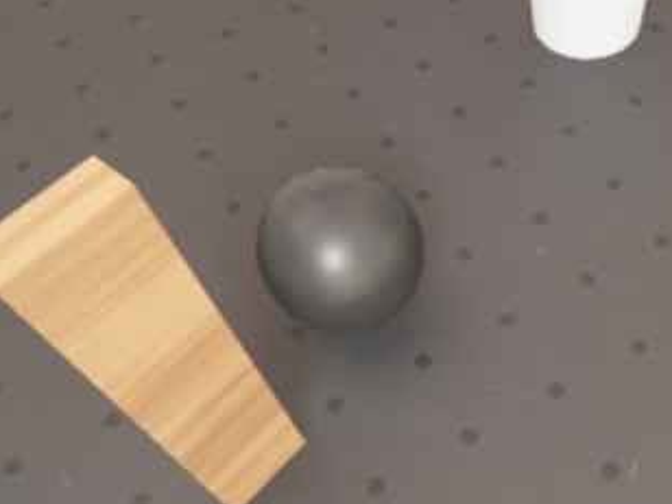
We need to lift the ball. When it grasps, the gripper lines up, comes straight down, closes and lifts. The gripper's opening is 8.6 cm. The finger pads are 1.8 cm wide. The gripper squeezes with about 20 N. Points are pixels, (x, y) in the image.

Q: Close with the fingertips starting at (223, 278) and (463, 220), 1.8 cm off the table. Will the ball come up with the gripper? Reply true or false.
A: true
